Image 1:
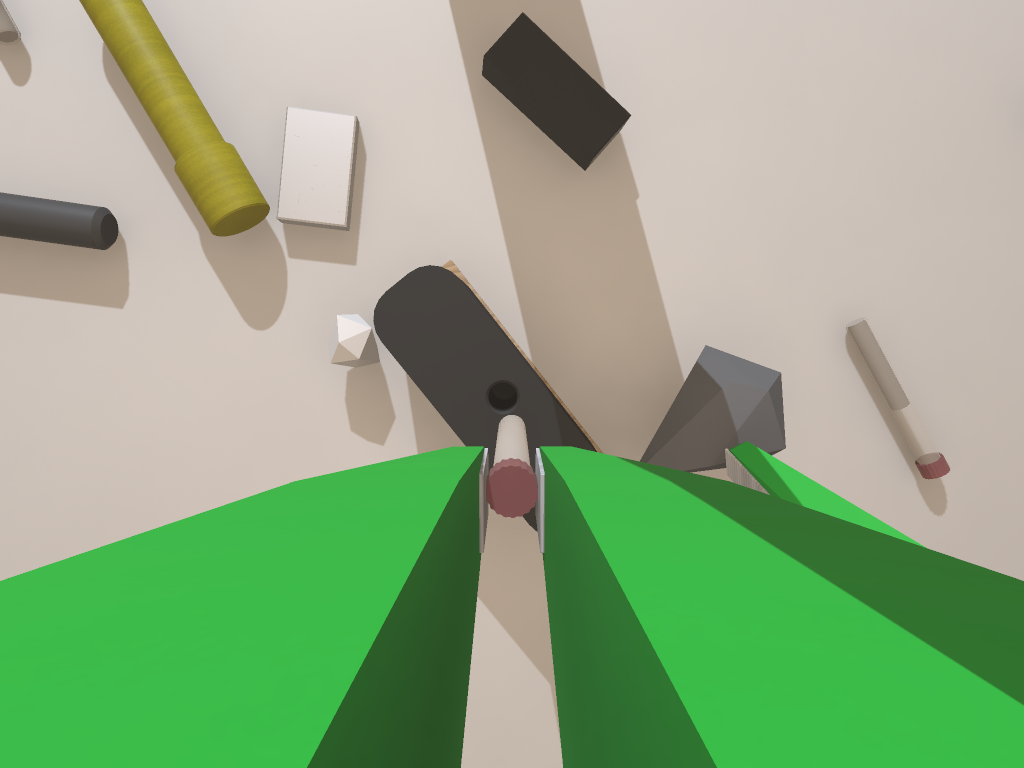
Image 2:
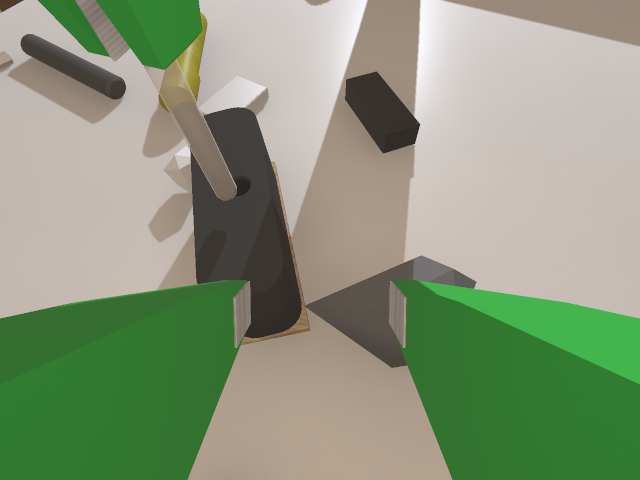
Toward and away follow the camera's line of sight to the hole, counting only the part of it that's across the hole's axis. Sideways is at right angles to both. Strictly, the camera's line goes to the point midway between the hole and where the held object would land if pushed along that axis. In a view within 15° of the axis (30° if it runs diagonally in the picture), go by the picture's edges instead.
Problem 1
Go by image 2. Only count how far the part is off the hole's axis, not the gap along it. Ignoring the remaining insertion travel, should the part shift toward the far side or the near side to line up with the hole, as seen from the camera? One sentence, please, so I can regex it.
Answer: It should shift toward the far side.

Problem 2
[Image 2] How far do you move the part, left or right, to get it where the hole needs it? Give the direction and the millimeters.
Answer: 5.1 mm right

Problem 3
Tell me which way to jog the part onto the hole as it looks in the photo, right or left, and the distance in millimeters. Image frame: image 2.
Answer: Right, 5.1 millimeters
